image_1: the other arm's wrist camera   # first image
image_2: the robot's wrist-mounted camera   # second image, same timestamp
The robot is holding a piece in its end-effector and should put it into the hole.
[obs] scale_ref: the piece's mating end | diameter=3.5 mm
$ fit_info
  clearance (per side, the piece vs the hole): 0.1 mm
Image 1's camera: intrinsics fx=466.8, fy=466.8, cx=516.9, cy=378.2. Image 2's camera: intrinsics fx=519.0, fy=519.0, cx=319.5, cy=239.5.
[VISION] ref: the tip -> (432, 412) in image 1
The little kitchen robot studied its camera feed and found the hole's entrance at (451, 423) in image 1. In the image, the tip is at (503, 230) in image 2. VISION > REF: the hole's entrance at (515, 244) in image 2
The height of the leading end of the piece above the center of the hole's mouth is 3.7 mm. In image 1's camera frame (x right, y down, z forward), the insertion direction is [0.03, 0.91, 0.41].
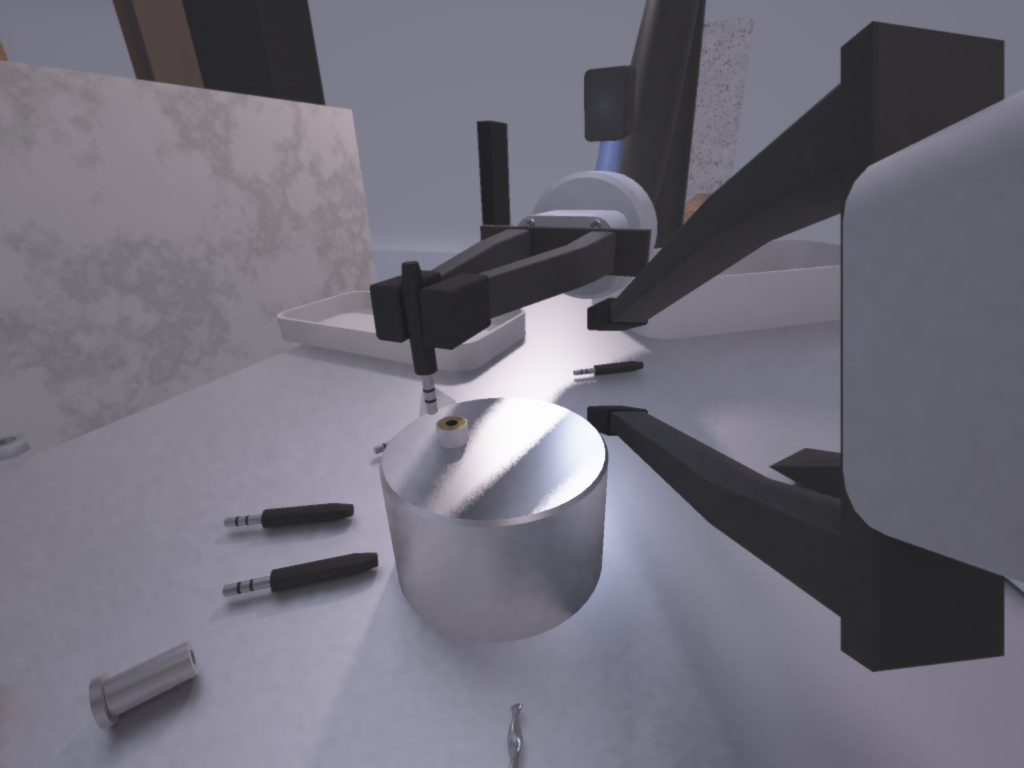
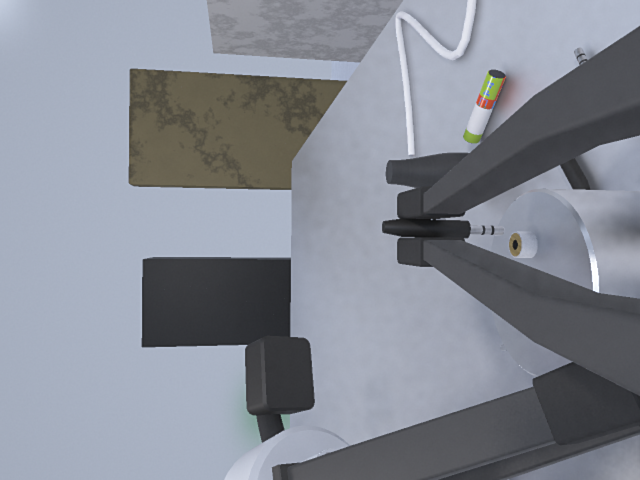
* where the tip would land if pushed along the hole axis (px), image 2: (512, 230)
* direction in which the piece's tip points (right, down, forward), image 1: [0.06, 0.91, 0.42]
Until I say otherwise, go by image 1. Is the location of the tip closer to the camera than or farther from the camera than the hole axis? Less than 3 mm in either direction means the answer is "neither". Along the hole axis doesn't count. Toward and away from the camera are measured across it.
neither
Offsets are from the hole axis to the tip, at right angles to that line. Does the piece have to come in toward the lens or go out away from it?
in
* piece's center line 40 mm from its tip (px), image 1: (413, 282)
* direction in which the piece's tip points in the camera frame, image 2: [0.99, 0.03, 0.14]
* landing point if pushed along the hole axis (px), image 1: (433, 423)
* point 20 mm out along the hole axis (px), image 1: (445, 363)
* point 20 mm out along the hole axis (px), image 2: (463, 244)
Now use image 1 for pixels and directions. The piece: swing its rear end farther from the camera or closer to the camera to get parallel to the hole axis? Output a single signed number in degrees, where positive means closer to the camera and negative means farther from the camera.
0
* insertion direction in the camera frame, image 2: [0.99, 0.01, 0.16]
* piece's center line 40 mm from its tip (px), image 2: (398, 227)
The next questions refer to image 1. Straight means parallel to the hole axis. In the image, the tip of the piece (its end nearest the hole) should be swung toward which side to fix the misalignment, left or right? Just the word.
left
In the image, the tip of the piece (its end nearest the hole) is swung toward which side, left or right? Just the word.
right
